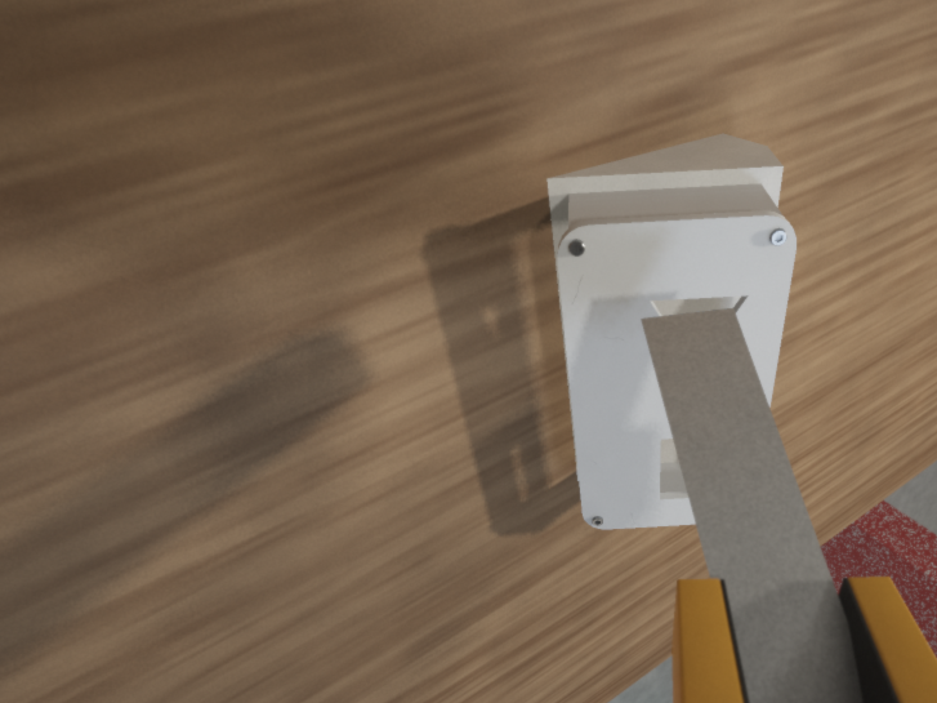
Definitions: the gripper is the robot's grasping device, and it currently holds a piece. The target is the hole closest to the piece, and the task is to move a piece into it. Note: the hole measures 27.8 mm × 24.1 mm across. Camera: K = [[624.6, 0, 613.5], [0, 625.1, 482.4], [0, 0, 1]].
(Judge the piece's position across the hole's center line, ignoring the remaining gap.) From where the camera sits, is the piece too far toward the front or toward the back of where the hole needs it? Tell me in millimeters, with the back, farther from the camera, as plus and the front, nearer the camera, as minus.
-15.0 mm

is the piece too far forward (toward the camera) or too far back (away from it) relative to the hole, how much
too far forward, 15.0 mm

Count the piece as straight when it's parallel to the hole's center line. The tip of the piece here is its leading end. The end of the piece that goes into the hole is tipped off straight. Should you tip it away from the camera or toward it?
away

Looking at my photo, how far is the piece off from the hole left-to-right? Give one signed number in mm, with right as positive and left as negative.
-4.0 mm

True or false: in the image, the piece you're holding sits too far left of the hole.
True

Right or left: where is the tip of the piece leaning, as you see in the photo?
left

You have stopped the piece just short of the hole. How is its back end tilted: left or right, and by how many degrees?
Right, 2°

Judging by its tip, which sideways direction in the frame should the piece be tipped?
Right
